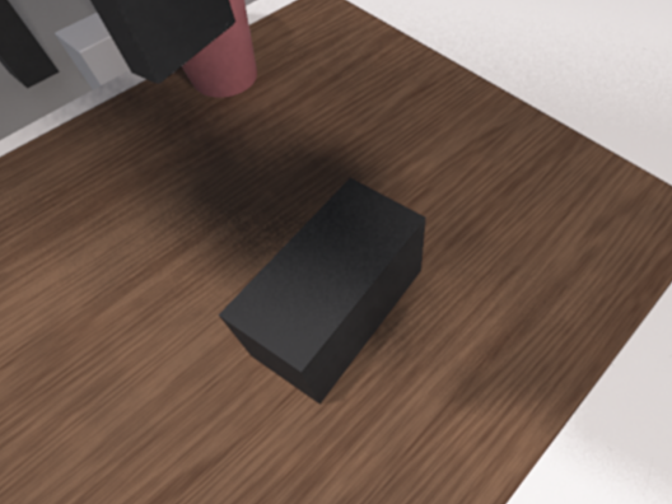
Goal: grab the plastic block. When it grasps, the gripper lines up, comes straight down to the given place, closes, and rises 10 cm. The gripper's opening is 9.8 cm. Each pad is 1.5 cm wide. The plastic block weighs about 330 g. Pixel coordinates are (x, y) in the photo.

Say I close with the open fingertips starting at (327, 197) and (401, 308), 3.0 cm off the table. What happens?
It swings in the fingers, since they grip too far from its center of mass.
